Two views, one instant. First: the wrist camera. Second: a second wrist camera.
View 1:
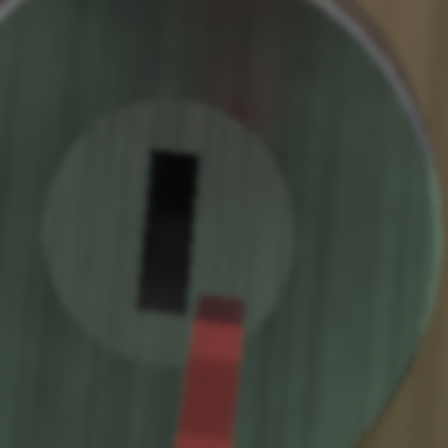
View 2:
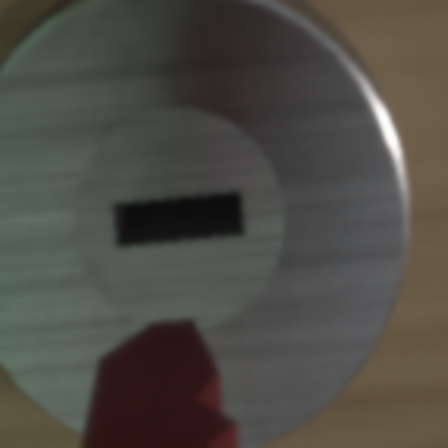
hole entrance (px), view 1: (168, 231)
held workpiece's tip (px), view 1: (219, 321)
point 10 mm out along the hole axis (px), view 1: (148, 354)
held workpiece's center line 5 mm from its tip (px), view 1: (211, 391)
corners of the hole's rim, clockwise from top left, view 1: (150, 147), (200, 152), (187, 315), (135, 310)
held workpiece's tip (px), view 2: (174, 340)
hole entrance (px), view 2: (178, 218)
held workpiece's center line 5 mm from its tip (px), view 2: (167, 398)
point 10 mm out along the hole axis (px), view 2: (166, 315)
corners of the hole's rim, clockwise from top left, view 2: (111, 202), (241, 189), (246, 235), (116, 247)
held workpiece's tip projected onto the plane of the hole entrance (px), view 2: (182, 271)
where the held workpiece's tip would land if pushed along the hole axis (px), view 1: (226, 239)
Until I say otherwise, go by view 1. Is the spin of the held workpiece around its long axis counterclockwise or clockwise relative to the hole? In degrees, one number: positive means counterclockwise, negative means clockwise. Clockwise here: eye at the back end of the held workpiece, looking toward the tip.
-1
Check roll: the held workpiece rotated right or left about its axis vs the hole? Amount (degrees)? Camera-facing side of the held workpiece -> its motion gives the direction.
right, 1 degree
